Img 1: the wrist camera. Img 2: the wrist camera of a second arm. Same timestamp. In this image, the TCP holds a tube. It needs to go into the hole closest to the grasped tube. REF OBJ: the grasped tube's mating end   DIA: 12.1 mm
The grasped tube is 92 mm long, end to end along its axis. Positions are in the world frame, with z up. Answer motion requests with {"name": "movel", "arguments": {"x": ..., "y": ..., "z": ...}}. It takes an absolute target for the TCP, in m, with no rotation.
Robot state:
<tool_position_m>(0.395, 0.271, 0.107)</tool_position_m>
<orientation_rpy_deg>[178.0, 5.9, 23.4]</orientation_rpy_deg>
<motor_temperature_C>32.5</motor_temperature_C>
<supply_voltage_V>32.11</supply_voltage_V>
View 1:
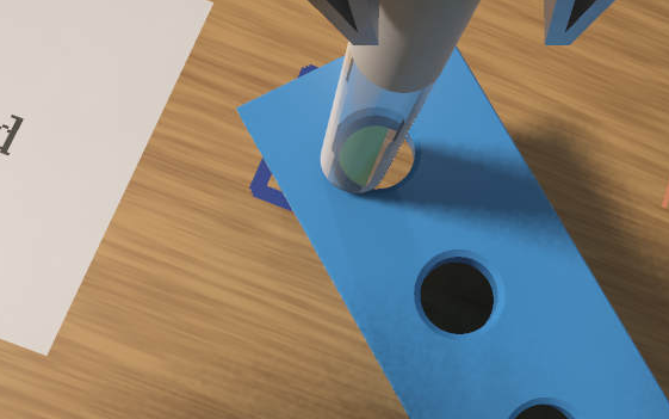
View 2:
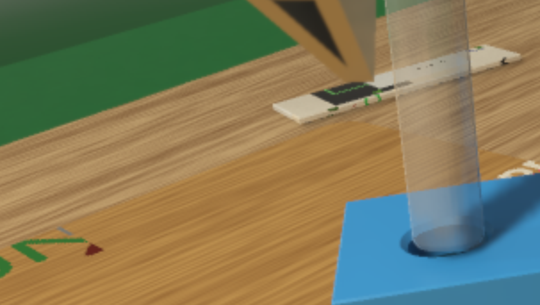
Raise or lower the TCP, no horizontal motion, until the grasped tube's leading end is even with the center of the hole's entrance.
{"name": "movel", "arguments": {"x": 0.395, "y": 0.271, "z": 0.106}}
